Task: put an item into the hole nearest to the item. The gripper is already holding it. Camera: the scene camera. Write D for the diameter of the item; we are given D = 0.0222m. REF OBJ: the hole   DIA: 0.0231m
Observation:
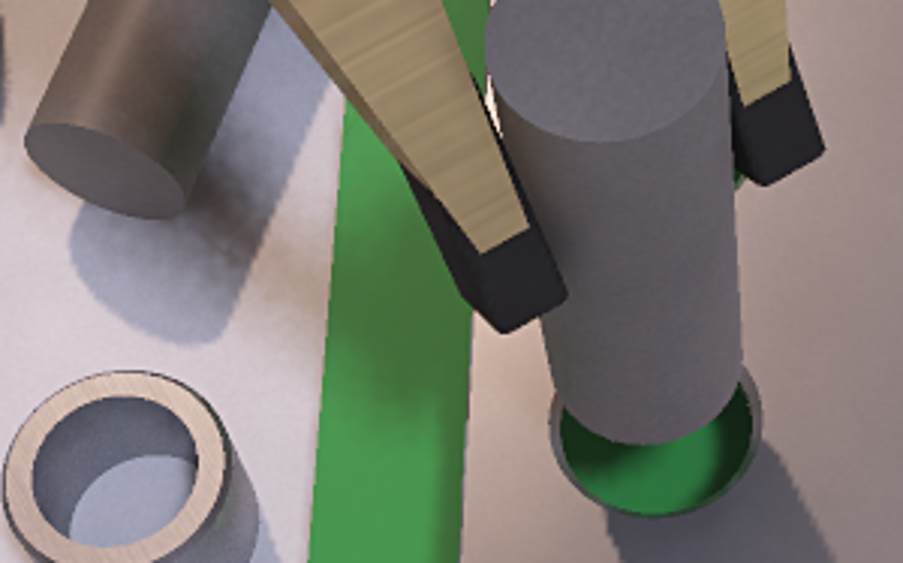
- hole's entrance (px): (655,420)
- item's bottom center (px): (646,357)
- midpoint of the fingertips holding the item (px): (643,224)
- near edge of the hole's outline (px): (667,508)
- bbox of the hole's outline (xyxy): [559, 335, 751, 508]
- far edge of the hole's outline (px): (644,335)
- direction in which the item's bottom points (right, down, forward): [0.03, 0.39, 0.92]
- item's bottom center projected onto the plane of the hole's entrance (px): (652,408)
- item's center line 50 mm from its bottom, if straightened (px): (615,118)
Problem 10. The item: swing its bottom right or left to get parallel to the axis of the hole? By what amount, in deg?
0°
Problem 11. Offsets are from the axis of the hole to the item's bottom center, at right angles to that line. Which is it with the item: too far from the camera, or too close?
Too far from the camera, 1.6 mm.
